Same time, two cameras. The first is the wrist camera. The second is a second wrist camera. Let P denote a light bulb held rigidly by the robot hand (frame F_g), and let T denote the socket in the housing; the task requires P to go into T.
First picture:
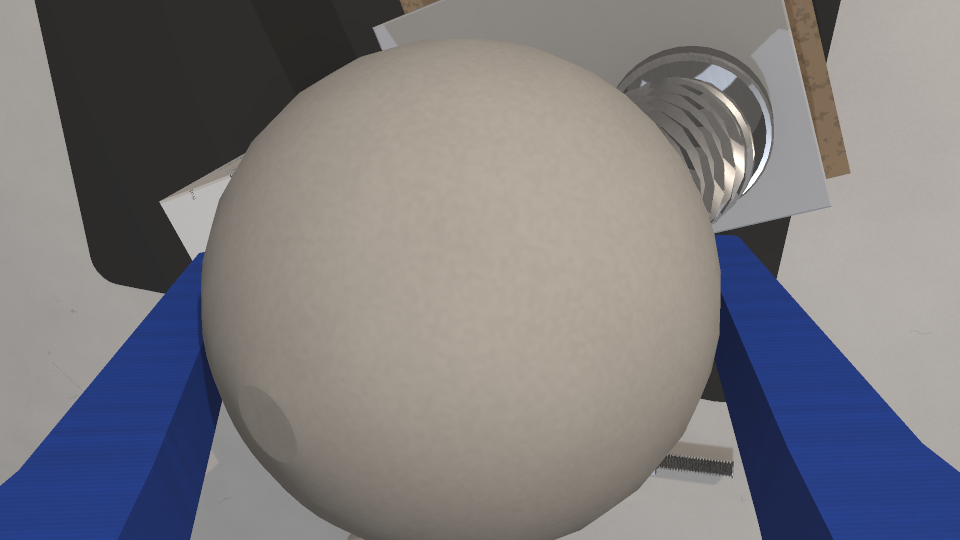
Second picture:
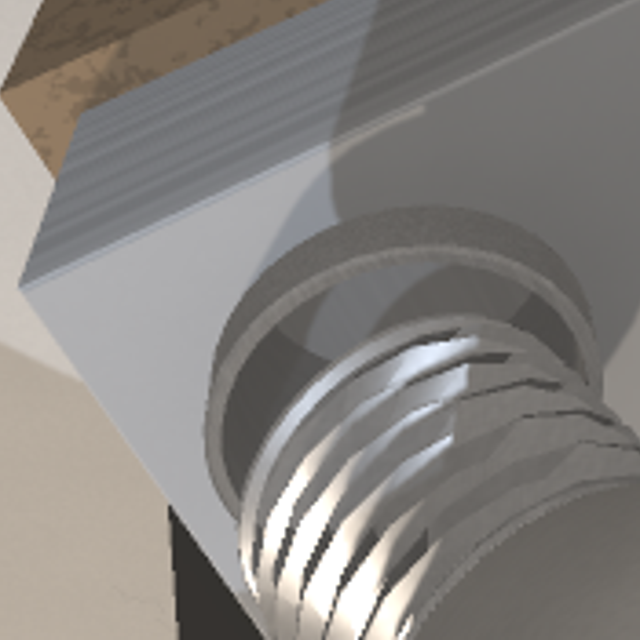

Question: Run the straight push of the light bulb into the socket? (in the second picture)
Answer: Not yet. Tilt the light bulb's back end 21° to the left and 3° further from the camera, pivoting on its leading end. Then push it straight in.
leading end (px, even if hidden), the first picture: [684, 149]
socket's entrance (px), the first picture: [684, 138]
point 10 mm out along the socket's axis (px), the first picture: [680, 156]
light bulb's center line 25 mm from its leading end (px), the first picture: [610, 197]
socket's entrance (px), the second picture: [410, 418]
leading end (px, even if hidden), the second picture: [407, 468]
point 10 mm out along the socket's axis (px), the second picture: [414, 506]
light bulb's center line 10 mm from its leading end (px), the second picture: [463, 542]
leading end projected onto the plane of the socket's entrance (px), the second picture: [405, 418]
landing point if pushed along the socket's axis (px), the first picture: [686, 139]
